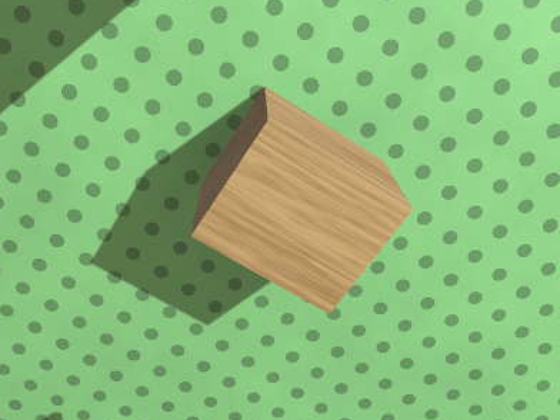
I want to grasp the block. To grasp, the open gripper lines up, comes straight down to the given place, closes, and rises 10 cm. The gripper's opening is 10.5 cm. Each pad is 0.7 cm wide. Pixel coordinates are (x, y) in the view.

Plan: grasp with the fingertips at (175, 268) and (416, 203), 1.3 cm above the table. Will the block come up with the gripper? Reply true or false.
false
